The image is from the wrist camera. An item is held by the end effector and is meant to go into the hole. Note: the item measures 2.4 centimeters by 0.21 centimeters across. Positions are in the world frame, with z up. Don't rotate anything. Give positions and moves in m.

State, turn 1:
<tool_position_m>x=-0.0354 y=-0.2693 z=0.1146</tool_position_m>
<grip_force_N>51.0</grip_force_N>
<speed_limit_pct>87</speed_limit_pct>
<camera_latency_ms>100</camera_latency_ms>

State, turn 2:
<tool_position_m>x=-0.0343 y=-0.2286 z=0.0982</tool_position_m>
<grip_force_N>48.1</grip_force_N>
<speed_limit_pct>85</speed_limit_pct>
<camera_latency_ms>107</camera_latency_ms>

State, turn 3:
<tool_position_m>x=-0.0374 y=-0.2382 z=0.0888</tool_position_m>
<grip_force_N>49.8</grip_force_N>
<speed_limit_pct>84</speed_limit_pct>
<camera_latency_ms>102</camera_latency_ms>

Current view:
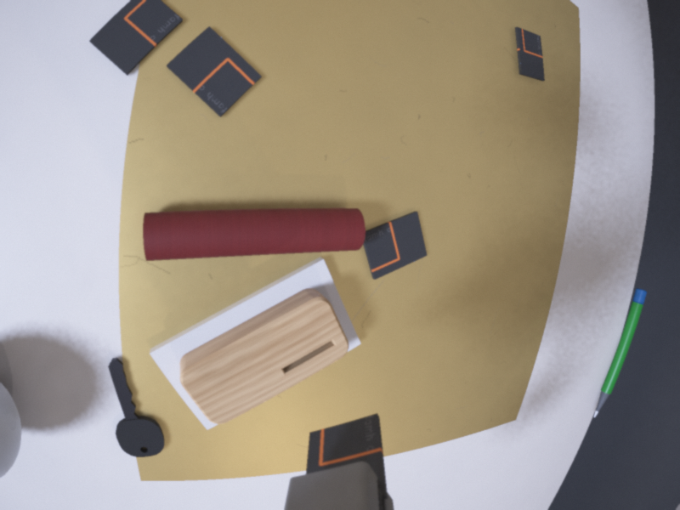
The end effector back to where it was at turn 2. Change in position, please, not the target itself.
x=0.0031 y=0.0096 z=0.0094
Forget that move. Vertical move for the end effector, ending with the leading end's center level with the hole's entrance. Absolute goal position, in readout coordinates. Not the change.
x=-0.0374 y=-0.2382 z=0.0436
